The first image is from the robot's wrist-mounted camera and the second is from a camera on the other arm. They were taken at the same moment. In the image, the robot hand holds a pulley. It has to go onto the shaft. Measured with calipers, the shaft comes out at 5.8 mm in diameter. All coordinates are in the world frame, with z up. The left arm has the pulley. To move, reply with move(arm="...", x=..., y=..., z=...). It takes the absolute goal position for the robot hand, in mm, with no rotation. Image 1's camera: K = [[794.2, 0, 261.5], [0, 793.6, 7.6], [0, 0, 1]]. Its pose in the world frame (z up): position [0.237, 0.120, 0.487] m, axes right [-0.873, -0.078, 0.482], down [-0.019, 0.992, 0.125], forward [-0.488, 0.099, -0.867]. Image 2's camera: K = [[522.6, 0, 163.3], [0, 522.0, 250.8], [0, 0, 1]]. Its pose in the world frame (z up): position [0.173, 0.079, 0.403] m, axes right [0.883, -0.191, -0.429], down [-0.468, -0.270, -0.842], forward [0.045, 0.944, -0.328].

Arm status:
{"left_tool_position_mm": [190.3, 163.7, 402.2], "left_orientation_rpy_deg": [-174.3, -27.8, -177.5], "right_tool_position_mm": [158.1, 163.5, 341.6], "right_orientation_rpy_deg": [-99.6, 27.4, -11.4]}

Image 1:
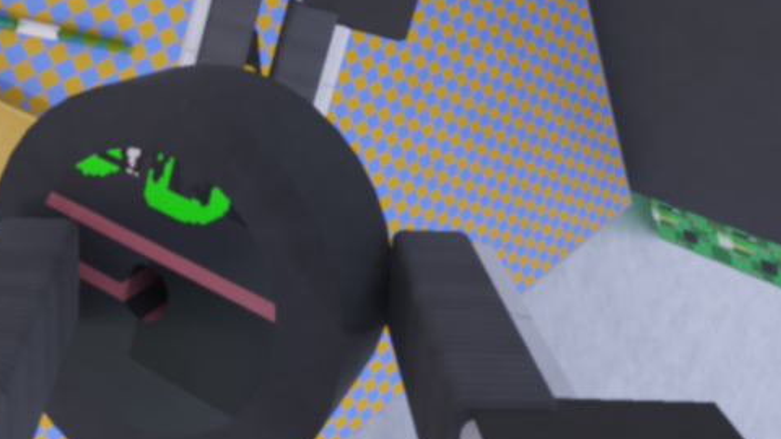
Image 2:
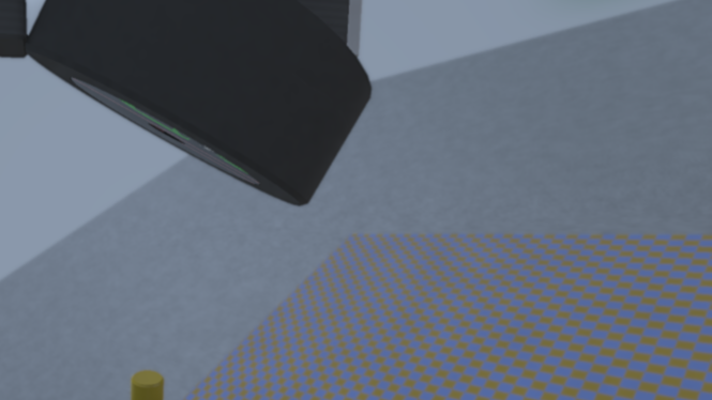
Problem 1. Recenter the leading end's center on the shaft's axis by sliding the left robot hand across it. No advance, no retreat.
move(arm="left", x=187.6, y=158.2, z=403.6)
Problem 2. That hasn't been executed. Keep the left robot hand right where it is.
move(arm="left", x=190.3, y=163.7, z=402.2)
